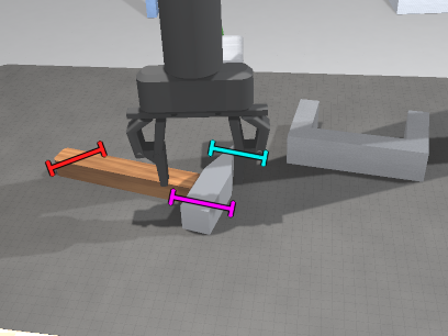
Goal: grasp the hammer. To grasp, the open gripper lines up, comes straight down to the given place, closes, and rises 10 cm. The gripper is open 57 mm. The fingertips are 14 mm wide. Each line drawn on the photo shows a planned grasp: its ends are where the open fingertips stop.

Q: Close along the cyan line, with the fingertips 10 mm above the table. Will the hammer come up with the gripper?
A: No
